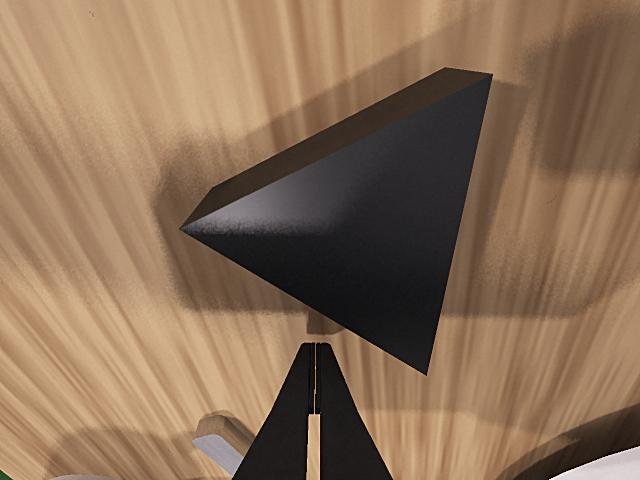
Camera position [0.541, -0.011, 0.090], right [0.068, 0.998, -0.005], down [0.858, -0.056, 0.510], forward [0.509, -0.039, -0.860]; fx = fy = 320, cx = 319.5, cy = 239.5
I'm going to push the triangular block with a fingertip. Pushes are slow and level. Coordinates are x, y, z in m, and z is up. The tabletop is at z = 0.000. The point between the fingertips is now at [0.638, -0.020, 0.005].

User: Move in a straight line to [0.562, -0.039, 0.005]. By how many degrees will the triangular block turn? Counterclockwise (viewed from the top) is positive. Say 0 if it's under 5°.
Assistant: -24
